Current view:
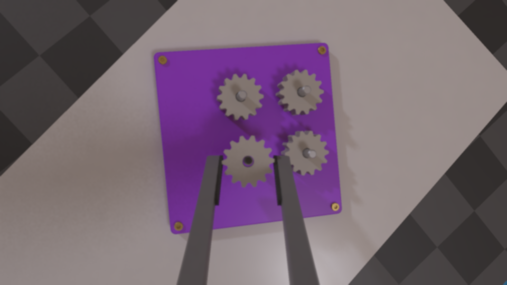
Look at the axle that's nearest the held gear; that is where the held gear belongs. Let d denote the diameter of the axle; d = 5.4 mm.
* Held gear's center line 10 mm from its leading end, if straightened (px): (250, 162)
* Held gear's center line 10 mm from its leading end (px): (248, 161)

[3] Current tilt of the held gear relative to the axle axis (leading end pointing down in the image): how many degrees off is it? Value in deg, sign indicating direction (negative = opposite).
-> +3.3
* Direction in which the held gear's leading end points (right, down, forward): [0.00, 0.04, 1.00]
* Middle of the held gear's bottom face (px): (248, 160)
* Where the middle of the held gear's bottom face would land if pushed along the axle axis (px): (247, 160)
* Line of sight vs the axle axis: 8.8°

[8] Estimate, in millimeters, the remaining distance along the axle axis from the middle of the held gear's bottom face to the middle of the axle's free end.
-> Can't tell exactly when looking along the axis: probably 0 to 15 mm. A look from the side would settle it.
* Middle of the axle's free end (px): (248, 160)

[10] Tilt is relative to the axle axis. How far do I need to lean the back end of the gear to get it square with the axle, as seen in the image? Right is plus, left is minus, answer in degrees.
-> 7.4°

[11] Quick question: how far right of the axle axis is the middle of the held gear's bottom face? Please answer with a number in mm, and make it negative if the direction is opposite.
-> -0.6
